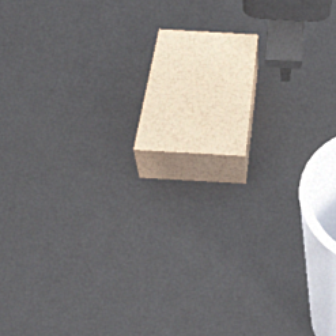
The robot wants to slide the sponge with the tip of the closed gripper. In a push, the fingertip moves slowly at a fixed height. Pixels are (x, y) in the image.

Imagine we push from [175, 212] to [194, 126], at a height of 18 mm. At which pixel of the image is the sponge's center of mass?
[201, 103]

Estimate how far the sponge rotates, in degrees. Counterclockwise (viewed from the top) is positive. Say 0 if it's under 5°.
0
